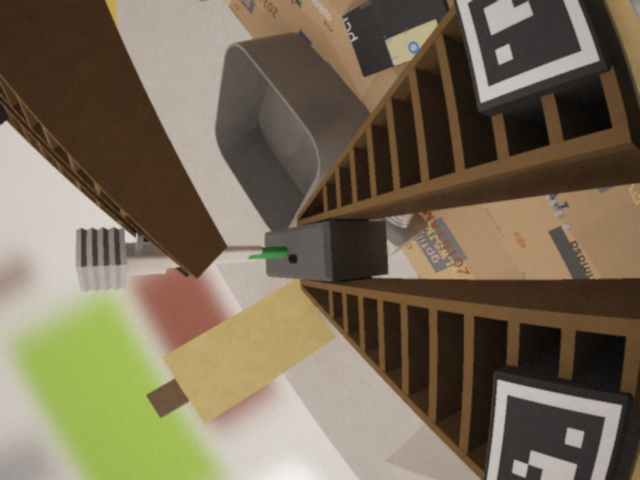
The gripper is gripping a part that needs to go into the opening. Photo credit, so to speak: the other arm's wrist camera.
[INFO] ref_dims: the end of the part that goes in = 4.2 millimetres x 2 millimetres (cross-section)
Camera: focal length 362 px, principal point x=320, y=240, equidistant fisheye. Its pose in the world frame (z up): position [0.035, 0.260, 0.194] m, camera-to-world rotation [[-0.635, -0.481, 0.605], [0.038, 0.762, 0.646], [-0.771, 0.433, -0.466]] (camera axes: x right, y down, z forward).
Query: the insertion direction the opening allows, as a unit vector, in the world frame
[-0.17, 0.37, -0.91]
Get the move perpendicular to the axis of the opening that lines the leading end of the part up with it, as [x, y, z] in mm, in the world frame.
[-2.9, 0.2, 0.6]
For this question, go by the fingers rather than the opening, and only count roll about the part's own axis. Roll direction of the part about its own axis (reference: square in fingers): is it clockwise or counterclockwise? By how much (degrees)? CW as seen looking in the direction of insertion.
Unclear from this view: somewhere between 13° counterclockwise and 44° counterclockwise. I'd look again from closer, or from another side.
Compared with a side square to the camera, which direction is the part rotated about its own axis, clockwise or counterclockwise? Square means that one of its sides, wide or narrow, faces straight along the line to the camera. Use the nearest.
counterclockwise
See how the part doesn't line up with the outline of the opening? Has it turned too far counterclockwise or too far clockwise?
counterclockwise
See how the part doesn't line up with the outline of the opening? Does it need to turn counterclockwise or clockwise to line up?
clockwise
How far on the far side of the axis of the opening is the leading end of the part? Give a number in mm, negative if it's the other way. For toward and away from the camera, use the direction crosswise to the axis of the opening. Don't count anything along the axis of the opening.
2.3
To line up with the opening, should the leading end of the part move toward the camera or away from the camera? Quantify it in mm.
toward, 2.3 mm
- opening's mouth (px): x=292, y=258
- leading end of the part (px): x=284, y=251
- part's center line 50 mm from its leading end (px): x=90, y=260
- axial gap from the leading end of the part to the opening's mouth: 1.2 mm
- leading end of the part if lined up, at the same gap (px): x=288, y=259
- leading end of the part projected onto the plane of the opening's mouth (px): x=288, y=251
